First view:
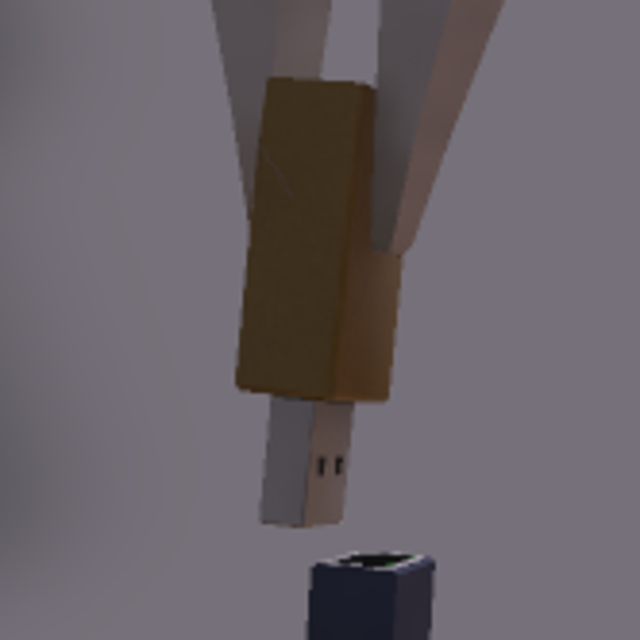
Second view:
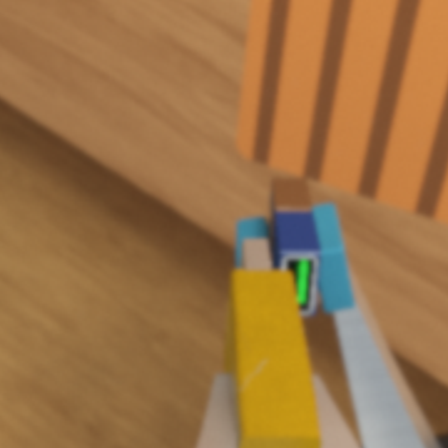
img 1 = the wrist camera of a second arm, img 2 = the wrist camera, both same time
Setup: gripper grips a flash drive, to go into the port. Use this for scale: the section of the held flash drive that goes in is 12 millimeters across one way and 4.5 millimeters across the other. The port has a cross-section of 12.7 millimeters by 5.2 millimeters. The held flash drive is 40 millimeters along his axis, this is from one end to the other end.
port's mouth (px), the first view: [375, 560]
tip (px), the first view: [301, 523]
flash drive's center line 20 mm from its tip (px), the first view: [322, 313]
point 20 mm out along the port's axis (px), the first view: [389, 339]
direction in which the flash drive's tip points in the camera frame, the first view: [-0.10, 0.99, 0.05]
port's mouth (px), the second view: [298, 285]
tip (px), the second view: [252, 265]
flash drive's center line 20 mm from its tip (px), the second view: [261, 353]
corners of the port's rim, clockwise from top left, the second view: [286, 258], [314, 258], [309, 311], [282, 311]
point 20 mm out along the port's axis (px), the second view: [311, 374]
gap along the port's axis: 0.22 cm
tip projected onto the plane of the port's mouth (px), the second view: [252, 257]
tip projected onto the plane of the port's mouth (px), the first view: [300, 546]

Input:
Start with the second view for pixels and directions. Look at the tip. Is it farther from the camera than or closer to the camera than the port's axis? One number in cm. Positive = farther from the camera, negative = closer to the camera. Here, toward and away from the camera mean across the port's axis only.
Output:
-0.76

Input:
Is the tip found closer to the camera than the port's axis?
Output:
yes

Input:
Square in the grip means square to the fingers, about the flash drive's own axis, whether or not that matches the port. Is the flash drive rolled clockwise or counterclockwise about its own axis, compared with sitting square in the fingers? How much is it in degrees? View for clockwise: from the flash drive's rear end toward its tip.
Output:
0.0°

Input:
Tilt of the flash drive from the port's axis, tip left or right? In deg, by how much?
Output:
2.1° left

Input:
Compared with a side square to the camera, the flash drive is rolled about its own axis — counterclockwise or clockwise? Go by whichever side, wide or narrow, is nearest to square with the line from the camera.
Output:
clockwise

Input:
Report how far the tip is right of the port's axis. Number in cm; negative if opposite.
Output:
-0.81

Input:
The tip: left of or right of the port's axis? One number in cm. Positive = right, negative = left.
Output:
-0.81

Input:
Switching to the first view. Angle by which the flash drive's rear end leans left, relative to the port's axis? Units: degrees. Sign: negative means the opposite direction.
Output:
-2.1
